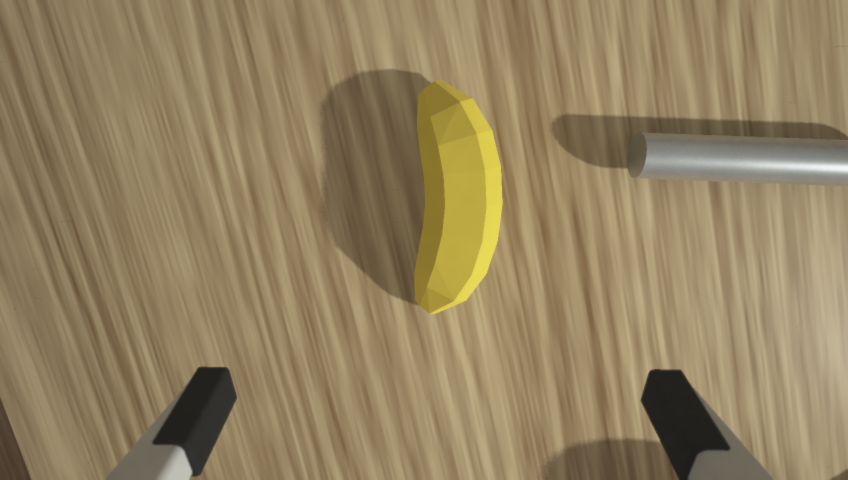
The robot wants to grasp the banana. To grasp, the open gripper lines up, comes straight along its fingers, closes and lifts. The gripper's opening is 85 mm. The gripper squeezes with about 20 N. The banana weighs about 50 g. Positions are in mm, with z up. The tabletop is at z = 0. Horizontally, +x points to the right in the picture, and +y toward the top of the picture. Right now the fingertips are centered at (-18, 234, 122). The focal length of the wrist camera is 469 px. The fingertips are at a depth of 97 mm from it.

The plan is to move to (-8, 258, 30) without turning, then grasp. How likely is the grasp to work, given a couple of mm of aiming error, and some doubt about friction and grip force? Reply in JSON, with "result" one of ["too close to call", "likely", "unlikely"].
{"result": "too close to call"}

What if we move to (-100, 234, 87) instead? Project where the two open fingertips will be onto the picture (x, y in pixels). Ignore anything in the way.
(4, 324) and (298, 325)

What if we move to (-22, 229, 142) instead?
(160, 466) and (669, 471)

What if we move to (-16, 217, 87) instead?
(295, 383) and (591, 385)

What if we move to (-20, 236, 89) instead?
(276, 321) and (584, 322)

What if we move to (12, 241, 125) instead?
(373, 360) and (808, 362)

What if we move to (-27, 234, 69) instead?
(278, 307) and (543, 308)
